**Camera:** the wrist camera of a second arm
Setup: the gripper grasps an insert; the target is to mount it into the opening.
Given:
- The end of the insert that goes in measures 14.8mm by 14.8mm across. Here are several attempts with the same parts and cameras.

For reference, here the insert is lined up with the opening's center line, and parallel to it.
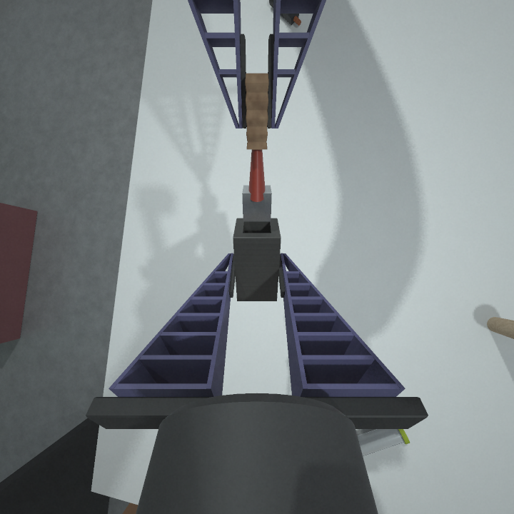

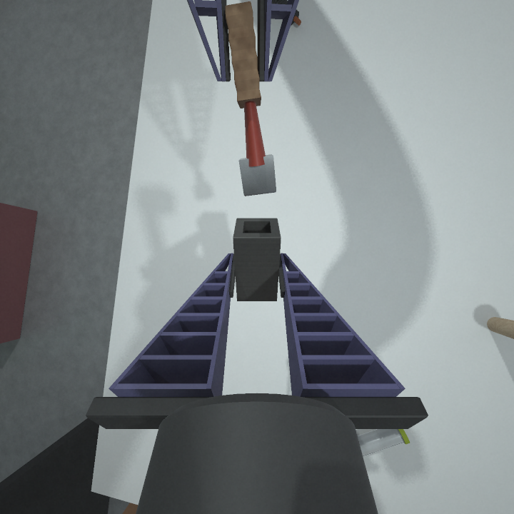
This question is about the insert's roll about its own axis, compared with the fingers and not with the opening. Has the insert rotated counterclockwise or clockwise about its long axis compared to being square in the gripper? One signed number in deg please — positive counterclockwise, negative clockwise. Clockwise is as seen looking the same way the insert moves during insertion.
-9

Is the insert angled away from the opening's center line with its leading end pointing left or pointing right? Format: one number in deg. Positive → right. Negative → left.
7

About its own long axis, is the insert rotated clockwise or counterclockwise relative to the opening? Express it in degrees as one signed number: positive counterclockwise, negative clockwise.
1

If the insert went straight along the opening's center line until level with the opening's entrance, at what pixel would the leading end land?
(259, 235)

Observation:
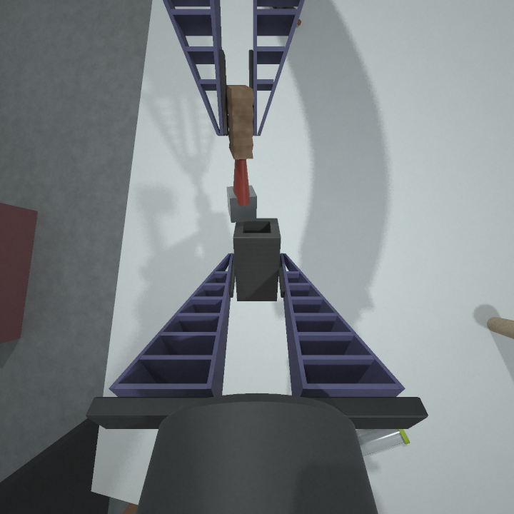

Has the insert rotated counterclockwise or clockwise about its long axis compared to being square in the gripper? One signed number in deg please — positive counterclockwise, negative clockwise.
12

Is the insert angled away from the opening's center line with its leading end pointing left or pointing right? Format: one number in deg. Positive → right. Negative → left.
-1

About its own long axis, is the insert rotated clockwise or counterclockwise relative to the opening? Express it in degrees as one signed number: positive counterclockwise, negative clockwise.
12

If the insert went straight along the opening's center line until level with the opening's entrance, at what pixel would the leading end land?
(242, 221)

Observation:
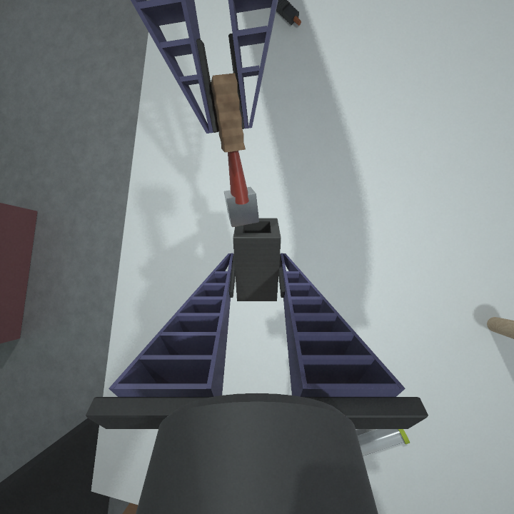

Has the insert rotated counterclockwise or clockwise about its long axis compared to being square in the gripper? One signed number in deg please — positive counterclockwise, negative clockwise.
13

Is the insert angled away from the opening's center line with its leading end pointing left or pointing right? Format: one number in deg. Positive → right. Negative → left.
6

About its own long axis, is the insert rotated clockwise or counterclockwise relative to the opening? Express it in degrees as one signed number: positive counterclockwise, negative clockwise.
12

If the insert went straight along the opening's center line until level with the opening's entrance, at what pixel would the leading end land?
(243, 229)

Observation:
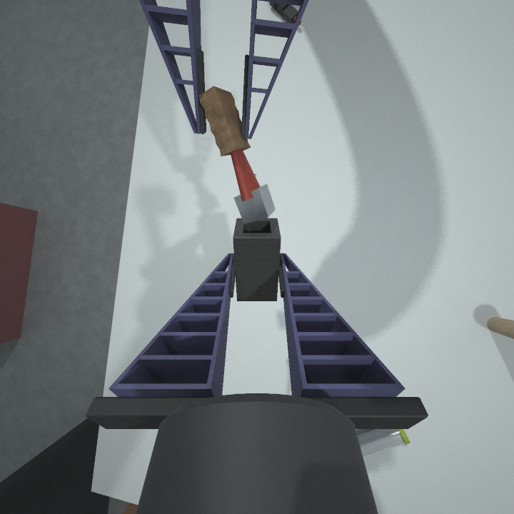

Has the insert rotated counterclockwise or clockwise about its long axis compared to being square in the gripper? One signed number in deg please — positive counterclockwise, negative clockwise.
-22

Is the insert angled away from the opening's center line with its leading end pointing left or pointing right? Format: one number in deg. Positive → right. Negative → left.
20

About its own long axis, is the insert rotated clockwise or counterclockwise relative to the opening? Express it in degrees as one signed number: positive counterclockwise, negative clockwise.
-18

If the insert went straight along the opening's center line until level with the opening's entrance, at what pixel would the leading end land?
(260, 227)

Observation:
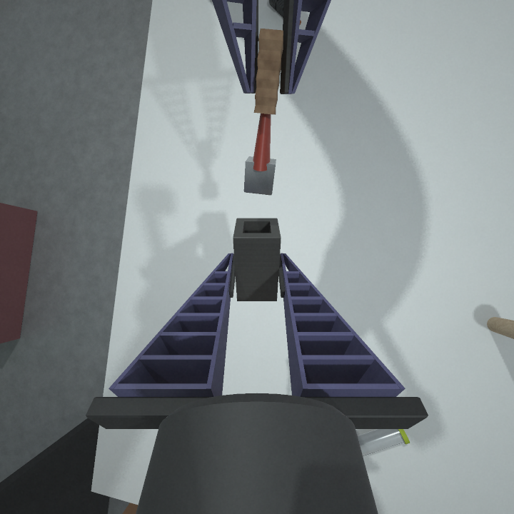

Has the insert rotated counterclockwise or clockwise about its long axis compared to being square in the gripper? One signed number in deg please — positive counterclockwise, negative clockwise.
-23

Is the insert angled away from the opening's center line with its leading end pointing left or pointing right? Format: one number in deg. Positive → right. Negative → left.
-5

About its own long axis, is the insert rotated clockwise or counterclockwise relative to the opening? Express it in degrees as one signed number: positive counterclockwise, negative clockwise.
-5

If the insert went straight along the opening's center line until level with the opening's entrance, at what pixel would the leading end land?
(258, 223)

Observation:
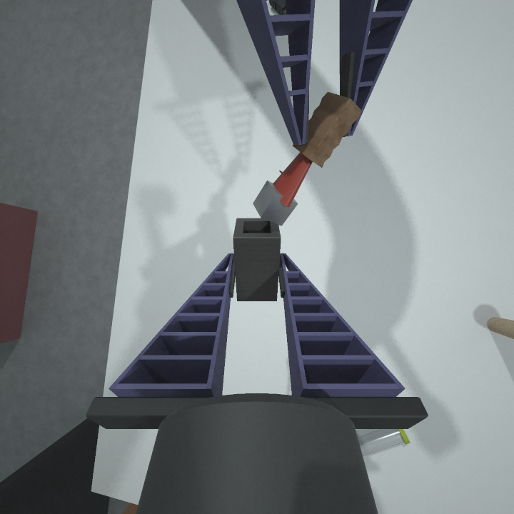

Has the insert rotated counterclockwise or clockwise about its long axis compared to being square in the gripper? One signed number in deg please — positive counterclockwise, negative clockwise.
-5

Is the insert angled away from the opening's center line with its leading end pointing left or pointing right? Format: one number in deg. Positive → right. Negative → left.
-32

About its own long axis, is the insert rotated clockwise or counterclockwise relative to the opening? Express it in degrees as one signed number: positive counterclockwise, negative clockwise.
20

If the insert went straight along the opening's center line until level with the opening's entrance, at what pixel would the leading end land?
(266, 226)

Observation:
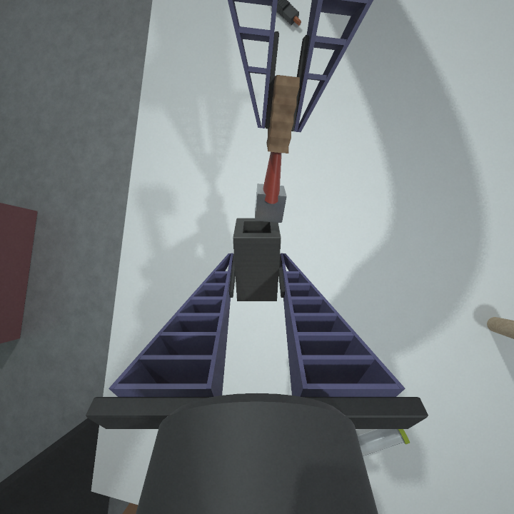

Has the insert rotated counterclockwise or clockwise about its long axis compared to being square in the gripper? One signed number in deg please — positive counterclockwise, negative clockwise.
2

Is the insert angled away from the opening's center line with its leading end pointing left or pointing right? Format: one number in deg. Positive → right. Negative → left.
-5

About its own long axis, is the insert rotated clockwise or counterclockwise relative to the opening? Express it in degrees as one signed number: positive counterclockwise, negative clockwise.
0

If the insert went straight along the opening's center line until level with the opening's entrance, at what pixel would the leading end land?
(267, 226)
